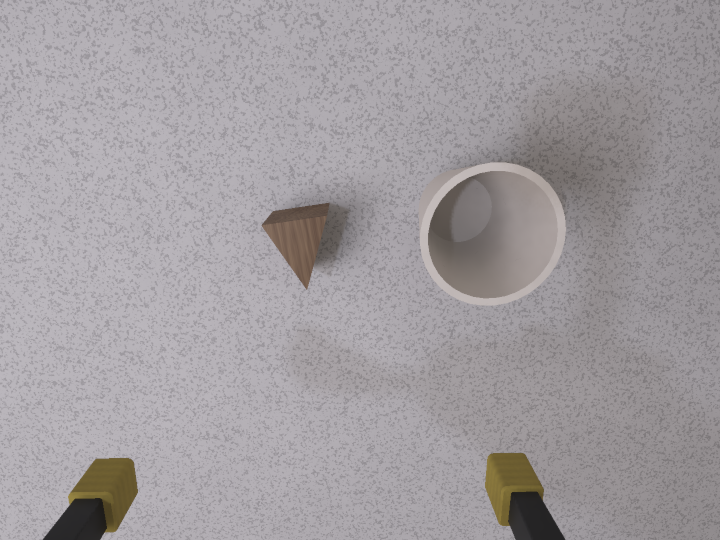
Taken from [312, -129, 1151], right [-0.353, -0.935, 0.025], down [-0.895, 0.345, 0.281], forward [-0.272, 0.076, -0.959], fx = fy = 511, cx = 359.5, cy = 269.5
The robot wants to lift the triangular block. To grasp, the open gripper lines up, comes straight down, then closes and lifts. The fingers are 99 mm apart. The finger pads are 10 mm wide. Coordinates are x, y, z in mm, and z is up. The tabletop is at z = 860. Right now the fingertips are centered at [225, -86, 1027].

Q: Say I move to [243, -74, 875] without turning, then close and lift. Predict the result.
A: It's held firmly, and lifts cleanly.

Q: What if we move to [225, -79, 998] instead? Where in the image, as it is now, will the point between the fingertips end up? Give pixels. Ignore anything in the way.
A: [299, 423]

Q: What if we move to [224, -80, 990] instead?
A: [305, 412]
